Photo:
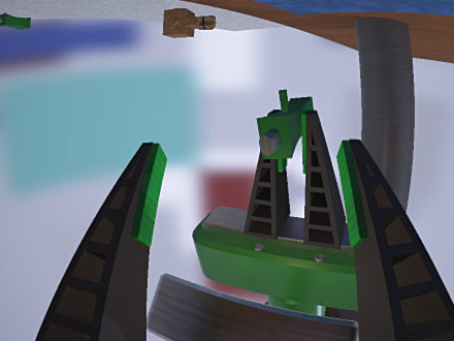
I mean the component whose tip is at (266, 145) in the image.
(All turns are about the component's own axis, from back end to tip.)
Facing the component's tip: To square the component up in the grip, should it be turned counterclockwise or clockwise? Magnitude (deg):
clockwise, 5°
